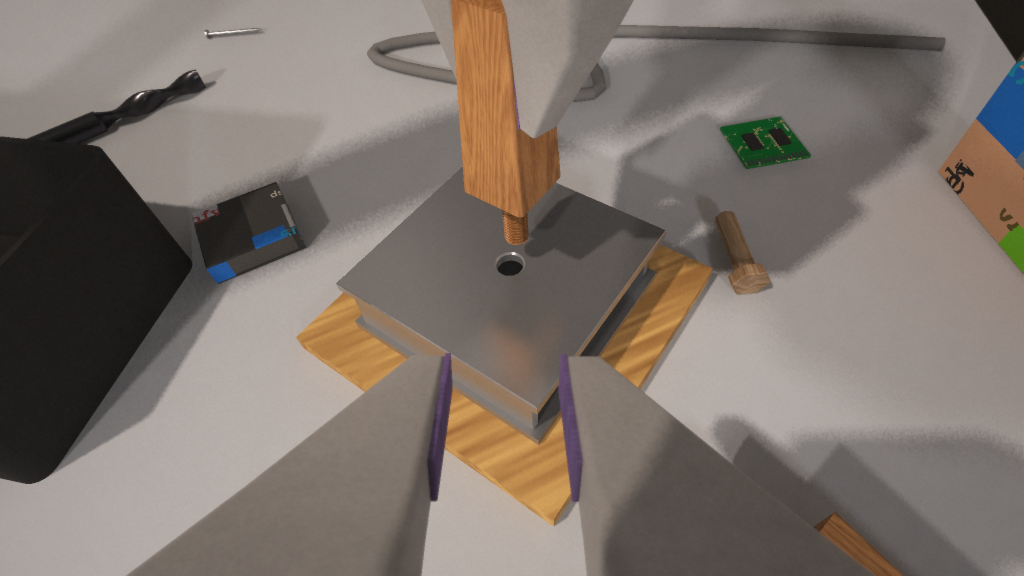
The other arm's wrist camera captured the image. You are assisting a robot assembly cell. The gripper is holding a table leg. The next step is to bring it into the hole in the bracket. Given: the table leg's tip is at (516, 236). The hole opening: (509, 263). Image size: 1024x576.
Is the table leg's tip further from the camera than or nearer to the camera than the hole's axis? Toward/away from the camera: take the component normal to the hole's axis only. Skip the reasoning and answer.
Further
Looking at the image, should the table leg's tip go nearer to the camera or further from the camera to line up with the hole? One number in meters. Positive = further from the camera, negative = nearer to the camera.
-0.0020
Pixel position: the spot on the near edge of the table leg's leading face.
(517, 245)
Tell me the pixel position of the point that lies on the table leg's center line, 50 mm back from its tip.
(507, 106)
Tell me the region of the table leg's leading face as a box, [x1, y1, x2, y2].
[505, 228, 528, 245]
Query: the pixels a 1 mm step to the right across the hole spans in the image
2.9
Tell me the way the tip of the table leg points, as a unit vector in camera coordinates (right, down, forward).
[0.06, 0.60, 0.80]
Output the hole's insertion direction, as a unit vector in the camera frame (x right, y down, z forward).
[0.06, 0.60, 0.80]
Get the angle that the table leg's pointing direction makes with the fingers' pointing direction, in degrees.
0°
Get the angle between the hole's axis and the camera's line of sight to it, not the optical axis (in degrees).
39°
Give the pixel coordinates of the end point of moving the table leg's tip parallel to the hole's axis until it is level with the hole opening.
(518, 258)
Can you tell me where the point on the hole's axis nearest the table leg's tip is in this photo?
(507, 242)
